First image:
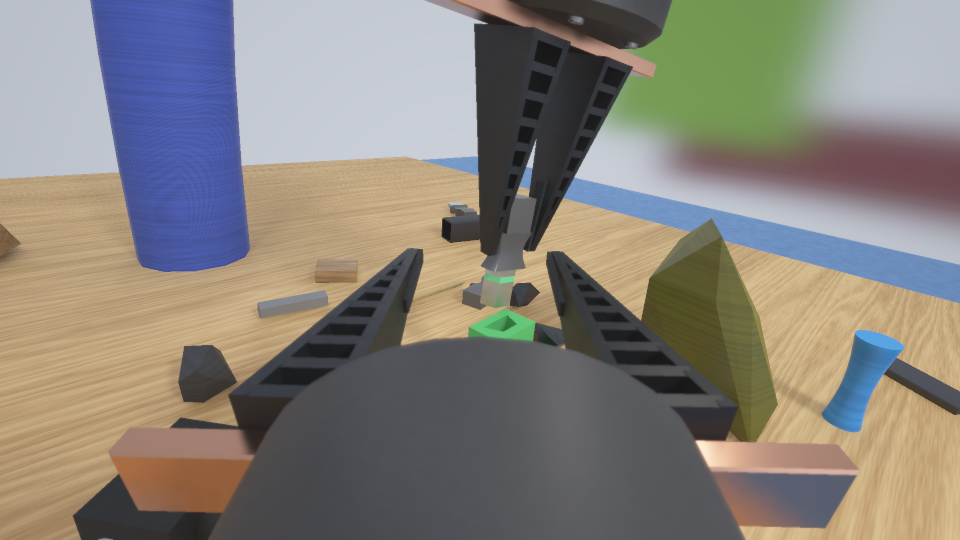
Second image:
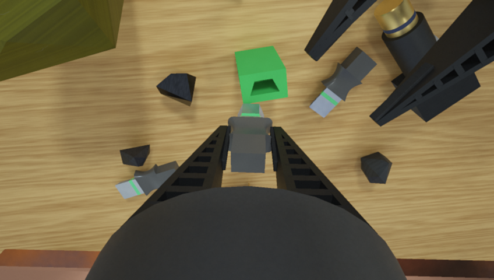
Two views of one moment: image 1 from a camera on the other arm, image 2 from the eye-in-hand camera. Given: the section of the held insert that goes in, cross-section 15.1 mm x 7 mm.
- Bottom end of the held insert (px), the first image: x=496, y=304
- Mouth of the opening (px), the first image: x=502, y=324
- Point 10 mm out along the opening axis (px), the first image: x=505, y=303
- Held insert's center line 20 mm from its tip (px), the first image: x=504, y=262
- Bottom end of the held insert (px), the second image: x=250, y=109
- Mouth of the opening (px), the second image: x=264, y=86
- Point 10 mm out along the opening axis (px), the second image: x=266, y=94
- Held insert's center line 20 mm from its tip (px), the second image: x=249, y=127
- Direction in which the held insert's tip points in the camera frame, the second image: [0.04, -0.54, 0.84]
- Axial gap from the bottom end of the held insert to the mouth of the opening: 3 mm
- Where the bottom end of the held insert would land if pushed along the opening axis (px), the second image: x=250, y=106
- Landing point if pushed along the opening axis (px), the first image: x=496, y=309
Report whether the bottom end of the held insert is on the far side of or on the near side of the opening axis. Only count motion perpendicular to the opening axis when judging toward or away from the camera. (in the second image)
Far side
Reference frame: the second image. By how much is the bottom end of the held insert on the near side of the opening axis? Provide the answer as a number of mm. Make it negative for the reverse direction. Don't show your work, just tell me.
-9
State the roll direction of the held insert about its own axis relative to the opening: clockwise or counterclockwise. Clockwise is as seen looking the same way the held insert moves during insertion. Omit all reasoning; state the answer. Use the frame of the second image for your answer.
Clockwise
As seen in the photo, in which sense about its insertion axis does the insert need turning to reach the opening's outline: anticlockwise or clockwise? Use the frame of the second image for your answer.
anticlockwise
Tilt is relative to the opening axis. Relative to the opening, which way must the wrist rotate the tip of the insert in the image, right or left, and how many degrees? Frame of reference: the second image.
Left, 7 degrees
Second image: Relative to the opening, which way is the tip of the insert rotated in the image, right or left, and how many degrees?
Right, 7 degrees
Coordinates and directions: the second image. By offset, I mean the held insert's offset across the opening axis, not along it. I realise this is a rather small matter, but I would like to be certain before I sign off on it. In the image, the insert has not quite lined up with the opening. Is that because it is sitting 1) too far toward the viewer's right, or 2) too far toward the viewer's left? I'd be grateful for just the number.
2
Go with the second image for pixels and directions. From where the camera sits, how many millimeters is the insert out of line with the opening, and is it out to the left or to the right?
10 mm, to the left
